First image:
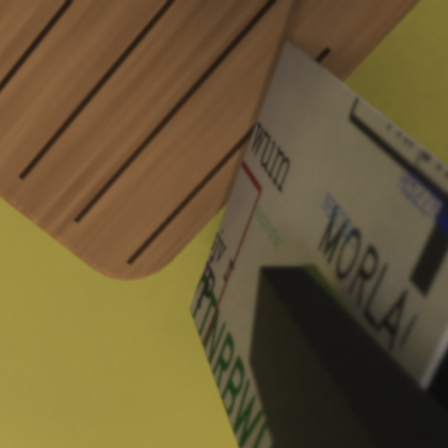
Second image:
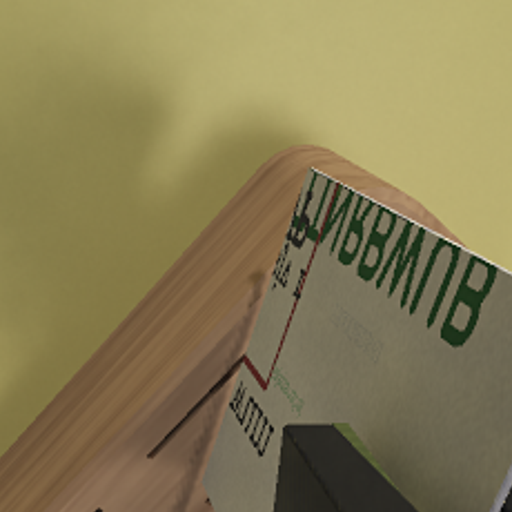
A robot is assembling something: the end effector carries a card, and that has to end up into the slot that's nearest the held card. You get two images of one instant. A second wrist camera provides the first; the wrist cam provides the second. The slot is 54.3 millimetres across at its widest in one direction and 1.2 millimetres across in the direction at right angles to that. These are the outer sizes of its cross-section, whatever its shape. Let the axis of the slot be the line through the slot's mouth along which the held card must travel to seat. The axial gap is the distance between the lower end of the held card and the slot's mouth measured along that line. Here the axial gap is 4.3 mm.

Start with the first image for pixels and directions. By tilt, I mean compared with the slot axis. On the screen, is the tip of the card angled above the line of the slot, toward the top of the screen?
Yes

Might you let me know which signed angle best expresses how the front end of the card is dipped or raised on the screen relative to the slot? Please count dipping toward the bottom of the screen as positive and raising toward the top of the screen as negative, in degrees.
-2°

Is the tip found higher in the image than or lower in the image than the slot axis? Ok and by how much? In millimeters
Lower, 3.1 mm

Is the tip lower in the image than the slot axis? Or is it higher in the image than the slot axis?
Lower

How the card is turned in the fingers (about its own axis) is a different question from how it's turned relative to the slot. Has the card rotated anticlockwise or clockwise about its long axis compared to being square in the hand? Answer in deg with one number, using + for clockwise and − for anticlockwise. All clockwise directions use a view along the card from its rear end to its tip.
13

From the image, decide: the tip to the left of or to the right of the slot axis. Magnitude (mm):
Right, 1.9 mm

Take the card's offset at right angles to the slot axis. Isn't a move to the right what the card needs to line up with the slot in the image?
No

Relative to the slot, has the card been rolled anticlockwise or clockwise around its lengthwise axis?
Anticlockwise
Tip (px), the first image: [236, 183]
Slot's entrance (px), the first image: [223, 161]
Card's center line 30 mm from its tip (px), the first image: [274, 245]
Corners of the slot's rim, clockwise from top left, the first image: [322, 51], [327, 55], [134, 261], [129, 257]
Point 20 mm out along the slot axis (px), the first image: [246, 194]
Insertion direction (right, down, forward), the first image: [0.00, -0.43, 0.90]
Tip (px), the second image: [254, 333]
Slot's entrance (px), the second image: [258, 343]
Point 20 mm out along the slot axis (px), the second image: [286, 385]
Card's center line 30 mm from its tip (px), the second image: [302, 393]
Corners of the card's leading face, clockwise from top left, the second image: [305, 176], [310, 177], [208, 475], [203, 474]
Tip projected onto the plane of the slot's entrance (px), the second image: [249, 326]
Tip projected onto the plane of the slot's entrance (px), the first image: [232, 176]

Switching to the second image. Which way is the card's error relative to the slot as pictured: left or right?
Left
